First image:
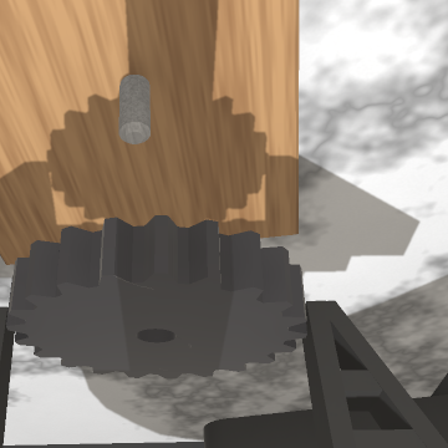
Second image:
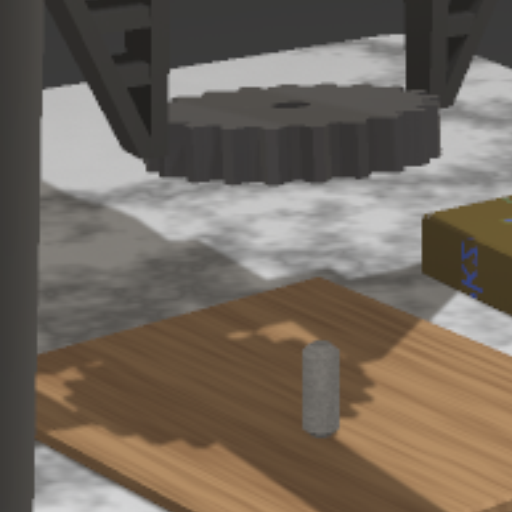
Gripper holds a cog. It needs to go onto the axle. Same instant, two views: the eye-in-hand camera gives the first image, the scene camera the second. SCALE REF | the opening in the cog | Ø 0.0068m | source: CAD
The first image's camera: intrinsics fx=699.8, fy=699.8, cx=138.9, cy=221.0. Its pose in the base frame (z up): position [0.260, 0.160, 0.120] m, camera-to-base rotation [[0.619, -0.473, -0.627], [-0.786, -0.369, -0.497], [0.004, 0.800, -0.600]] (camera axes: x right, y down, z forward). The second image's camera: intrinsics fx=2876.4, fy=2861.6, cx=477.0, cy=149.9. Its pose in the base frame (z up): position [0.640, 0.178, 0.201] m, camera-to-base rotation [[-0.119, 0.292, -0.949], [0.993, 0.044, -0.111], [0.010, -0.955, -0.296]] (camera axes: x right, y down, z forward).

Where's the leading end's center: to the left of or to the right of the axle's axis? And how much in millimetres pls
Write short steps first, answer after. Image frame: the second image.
Leading end at (293, 158), axle at (320, 343)
Gap along the axis ≈ 34.0 mm
Pushed straight on, it lands at (295, 344)
Its miss has a component of 25.4 px left
Scale that way ≈ 5.76 px/mm
Offset = 25.4 / 5.76 = 4.4 mm
Final answer: Left, 4.4 mm
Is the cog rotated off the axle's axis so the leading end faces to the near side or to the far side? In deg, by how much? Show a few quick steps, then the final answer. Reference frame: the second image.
If it were straight, the cog would be seen about 73° from end-on
It's seen about 80° from end-on
Its back end leans 80 - 73 = 7° to the far side, so its leading end points to the near side
Final answer: Near side, 7 degrees
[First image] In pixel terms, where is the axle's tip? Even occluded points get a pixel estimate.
(134, 138)
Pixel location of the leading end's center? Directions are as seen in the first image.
(156, 286)
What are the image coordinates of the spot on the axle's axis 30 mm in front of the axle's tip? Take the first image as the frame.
(134, 260)
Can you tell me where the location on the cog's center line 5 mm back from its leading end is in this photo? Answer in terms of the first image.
(156, 312)
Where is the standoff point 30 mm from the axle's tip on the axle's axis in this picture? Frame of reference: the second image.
(319, 180)
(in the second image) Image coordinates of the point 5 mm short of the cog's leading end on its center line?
(291, 129)
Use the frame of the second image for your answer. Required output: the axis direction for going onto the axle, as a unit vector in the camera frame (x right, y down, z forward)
[-0.01, 0.96, 0.30]
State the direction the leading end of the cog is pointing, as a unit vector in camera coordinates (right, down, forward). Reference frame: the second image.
[0.04, 0.99, 0.17]
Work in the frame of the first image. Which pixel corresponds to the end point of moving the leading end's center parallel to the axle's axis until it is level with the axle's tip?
(153, 145)
